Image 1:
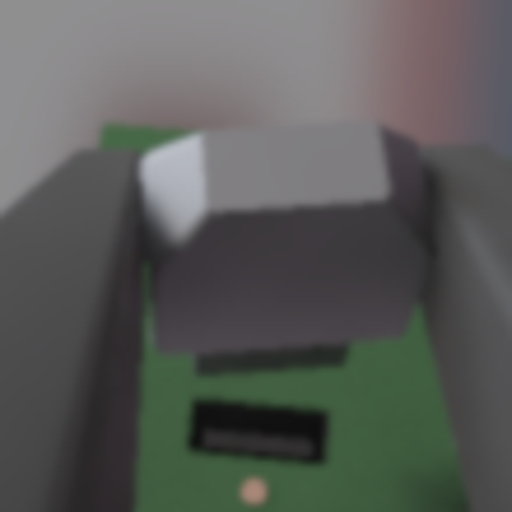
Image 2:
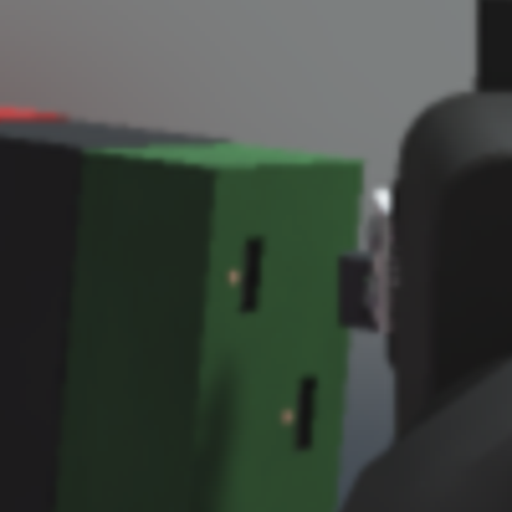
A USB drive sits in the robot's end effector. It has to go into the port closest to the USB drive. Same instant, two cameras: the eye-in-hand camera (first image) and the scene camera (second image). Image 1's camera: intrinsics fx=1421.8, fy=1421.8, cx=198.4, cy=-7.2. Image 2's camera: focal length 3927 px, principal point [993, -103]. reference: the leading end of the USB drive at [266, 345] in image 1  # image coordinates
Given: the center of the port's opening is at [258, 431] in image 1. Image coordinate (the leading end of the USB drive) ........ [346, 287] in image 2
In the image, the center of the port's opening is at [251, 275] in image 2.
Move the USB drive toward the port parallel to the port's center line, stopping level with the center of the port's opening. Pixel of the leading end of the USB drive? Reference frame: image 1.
[260, 413]
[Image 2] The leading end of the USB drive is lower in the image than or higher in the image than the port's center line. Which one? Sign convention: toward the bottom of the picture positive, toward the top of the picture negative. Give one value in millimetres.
-0.2
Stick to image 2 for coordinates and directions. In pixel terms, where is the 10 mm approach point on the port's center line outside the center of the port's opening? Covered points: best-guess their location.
[301, 282]
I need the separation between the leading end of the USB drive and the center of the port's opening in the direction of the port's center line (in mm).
17.8
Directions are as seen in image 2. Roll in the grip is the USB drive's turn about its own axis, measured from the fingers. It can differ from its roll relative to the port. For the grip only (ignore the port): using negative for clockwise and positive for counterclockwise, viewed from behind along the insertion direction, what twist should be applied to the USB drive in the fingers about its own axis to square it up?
-4°
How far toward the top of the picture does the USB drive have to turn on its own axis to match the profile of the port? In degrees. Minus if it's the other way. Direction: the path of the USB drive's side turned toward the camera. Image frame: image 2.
10
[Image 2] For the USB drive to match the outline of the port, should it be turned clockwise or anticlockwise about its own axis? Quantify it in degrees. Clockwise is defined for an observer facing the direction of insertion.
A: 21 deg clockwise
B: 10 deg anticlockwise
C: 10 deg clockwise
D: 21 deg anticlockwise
C
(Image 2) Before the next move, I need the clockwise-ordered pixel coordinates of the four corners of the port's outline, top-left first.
[245, 237], [263, 236], [257, 312], [238, 314]
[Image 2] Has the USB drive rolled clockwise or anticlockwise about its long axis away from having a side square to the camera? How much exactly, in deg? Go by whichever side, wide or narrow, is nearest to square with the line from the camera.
Hard to tell from this view: probably between 14 deg anticlockwise and 41 deg anticlockwise. A closer look or another angle would help.
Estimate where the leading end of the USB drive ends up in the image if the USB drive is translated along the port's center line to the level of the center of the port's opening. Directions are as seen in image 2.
[257, 274]
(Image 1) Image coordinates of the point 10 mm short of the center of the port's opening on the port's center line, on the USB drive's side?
[262, 395]
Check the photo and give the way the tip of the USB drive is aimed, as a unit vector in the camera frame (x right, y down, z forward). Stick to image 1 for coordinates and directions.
[-0.01, 0.54, 0.84]
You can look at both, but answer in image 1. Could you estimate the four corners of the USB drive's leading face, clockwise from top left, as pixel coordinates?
[189, 323], [338, 312], [345, 367], [193, 378]
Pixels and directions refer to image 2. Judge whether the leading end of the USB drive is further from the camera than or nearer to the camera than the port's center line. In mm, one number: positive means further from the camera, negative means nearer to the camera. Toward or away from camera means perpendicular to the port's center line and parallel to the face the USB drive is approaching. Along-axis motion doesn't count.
1.6
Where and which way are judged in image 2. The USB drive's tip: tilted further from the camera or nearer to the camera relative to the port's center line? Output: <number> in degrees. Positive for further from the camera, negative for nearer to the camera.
1
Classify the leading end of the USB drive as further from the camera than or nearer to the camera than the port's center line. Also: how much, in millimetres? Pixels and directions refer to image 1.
1.6 mm further
